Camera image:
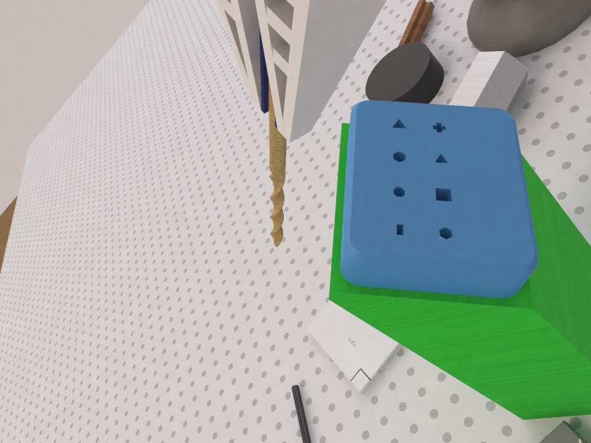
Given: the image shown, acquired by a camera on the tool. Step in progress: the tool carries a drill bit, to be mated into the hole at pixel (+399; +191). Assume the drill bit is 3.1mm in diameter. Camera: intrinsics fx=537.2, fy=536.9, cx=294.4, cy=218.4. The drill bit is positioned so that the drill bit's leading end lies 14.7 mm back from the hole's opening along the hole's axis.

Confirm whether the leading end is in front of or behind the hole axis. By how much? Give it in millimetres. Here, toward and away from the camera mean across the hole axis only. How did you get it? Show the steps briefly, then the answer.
Leading end at (276, 241), hole at (399, 191)
Gap along the axis ≈ 14.7 mm
Pushed straight in, it lands at (278, 270)
Its miss has a component of 92.7 px toward the viewer
Scale that way ≈ 3.12 px/mm
Offset = 92.7 / 3.12 = 29.7 mm
Final answer: in front, 29.7 mm
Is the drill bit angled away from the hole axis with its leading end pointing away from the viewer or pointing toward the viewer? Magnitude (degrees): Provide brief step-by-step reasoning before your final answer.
Leading end at (276, 241)
30 mm back along its center line: (277, 166)
If it were straight, that would be at (270, 158)
The difference has a component of 6.7 px toward the viewer
At about 4.2 px/mm, that's 6.7 / 4.2 = 1.6 mm
Its rear end leans asin(1.6 / 30) = 3° that way, so its leading end points away from the viewer
Final answer: away, 3°
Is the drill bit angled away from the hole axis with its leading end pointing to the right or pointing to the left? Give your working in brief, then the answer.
Leading end at (276, 241)
30 mm back along its center line: (277, 166)
If it were straight, that would be at (270, 158)
The difference has a component of 8.7 px to the right
At about 5.31 px/mm, that's 8.7 / 5.31 = 1.6 mm
Its rear end leans asin(1.6 / 30) = 3° that way, so its leading end points to the left
Final answer: left
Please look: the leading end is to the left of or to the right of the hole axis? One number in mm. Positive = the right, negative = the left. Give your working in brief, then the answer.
Leading end at (276, 241), hole at (399, 191)
Gap along the axis ≈ 14.7 mm
Pushed straight in, it lands at (278, 270)
Its miss has a component of 110.8 px to the left
Scale that way ≈ 3.72 px/mm
Offset = 110.8 / 3.72 = 29.8 mm
Final answer: -29.8
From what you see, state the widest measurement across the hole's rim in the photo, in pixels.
12 px
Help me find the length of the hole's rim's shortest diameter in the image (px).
9 px
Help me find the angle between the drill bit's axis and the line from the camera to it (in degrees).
28°
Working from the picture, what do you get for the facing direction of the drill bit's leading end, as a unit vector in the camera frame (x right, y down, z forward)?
[-0.04, 0.50, 0.86]
